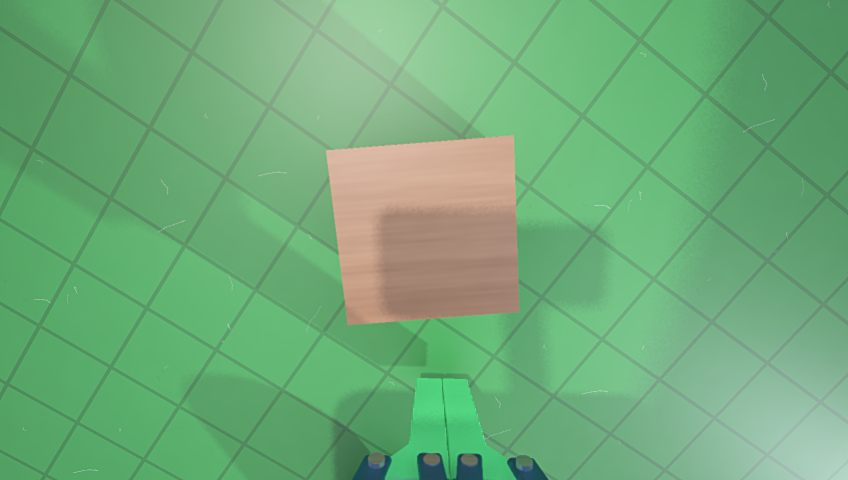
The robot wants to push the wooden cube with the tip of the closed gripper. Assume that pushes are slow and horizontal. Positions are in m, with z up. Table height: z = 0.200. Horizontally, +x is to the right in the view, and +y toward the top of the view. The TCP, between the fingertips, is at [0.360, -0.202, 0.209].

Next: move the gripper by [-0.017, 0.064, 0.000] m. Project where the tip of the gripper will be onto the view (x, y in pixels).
[394, 225]

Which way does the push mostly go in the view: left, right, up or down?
up

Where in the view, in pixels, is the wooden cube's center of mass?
[425, 219]

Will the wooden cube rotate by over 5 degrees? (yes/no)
yes
